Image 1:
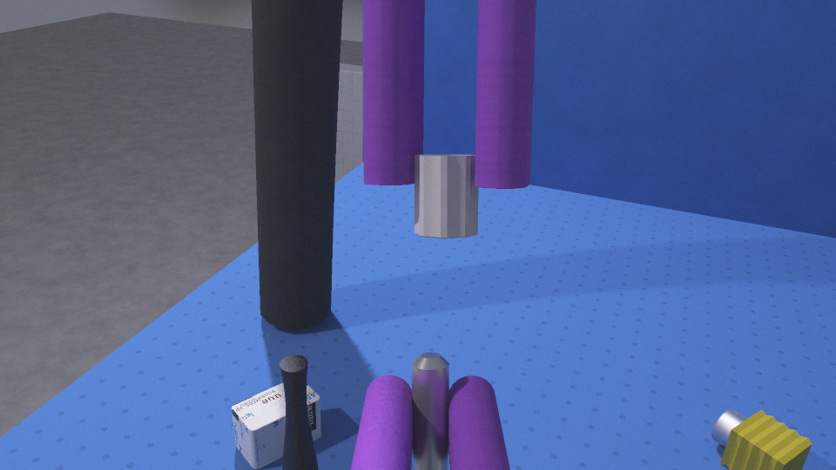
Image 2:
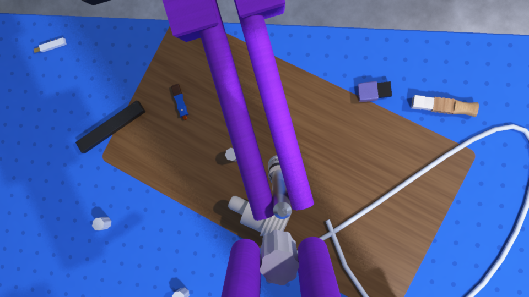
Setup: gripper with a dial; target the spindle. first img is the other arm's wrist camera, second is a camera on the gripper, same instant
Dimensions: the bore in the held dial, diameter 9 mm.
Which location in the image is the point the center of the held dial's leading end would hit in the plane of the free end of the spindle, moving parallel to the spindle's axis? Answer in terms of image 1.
[445, 351]

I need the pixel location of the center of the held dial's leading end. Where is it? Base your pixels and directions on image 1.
[446, 234]

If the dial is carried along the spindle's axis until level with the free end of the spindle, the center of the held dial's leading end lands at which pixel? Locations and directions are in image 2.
[276, 219]

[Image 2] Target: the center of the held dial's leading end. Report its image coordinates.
[278, 245]

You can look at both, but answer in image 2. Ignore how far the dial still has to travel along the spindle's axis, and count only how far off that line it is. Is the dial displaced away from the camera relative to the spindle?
Yes

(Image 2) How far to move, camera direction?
3 mm toward the camera.

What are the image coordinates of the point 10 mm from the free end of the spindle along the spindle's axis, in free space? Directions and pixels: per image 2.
[283, 220]

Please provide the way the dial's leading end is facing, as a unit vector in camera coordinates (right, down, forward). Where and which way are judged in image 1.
[0.00, 0.99, 0.14]

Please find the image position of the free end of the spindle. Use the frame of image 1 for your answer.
[430, 355]

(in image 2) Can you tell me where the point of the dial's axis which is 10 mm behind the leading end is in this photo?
[278, 257]

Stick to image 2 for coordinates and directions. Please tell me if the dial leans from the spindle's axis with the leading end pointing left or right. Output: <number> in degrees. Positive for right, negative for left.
0

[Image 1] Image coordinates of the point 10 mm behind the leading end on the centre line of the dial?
[446, 191]

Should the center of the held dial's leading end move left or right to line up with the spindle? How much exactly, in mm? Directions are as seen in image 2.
3 mm right

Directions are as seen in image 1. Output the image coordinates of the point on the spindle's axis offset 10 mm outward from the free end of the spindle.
[430, 313]

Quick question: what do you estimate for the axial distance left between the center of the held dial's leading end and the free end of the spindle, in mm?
28

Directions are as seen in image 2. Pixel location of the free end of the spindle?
[282, 212]
